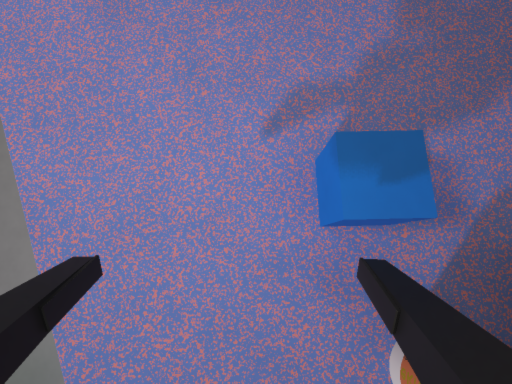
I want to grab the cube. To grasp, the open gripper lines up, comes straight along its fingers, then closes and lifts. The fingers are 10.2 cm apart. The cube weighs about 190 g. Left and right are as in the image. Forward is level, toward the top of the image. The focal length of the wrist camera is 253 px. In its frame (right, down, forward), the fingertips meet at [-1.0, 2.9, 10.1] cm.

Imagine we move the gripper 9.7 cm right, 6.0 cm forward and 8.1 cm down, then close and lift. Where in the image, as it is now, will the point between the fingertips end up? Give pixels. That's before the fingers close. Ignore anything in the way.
[369, 175]

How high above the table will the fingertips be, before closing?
3.3 cm

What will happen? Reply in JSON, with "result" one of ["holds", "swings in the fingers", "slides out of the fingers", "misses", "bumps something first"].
{"result": "holds"}
